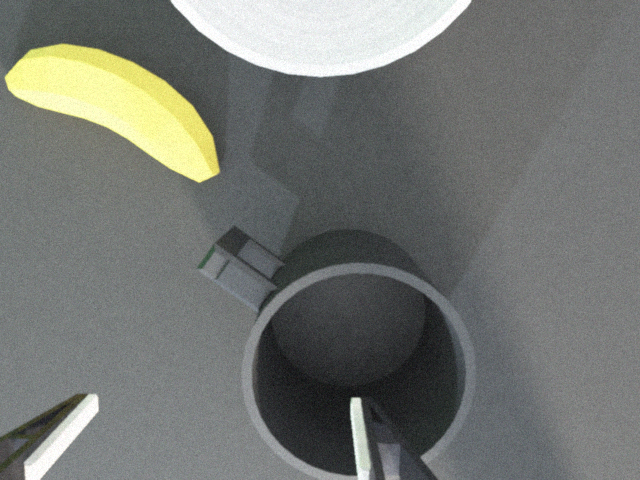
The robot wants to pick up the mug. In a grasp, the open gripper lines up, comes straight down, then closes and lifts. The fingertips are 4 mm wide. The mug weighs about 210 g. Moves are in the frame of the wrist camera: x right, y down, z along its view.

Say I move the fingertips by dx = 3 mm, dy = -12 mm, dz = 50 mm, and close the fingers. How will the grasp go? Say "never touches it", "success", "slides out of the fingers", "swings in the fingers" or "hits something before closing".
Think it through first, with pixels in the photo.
Open fingertips: (166, 323) and (352, 326)
Their height above the table: 83 mm
Way in: clear.
Between the pads: nothing. They close 2 mm short of it.
Answer: never touches it
